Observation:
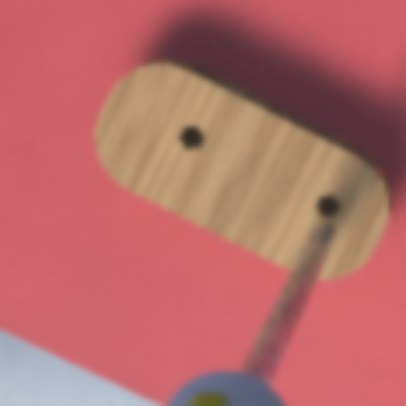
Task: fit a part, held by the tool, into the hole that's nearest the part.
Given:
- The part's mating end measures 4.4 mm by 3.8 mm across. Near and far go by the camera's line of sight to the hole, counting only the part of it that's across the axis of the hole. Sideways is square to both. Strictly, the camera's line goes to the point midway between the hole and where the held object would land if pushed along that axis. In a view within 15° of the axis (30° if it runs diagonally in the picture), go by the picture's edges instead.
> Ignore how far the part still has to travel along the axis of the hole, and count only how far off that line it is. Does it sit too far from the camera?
Yes.

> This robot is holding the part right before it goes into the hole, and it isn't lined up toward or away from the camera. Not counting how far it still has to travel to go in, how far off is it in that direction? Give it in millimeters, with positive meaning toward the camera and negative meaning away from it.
-4.5 mm
